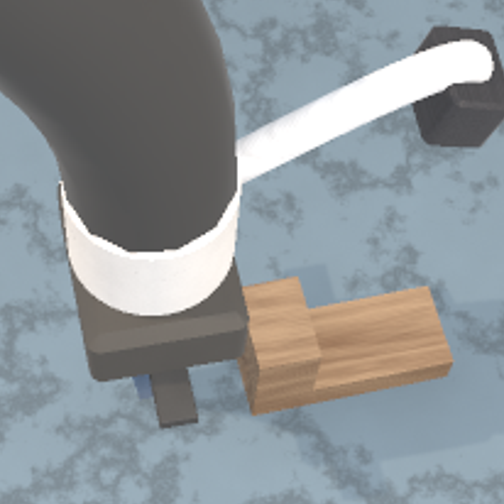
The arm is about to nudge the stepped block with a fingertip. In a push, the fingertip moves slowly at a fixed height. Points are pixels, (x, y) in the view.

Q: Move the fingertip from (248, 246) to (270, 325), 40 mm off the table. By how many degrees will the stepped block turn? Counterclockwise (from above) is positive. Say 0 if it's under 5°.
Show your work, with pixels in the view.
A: In the view, it goes mostly down.
The center of mass is at (316, 346). Projected to the push's height, it's at (322, 322).
The push's line passes left of the center of mass.
Pushing down, left of the center of mass, turns it counterclockwise.
Answer: 23
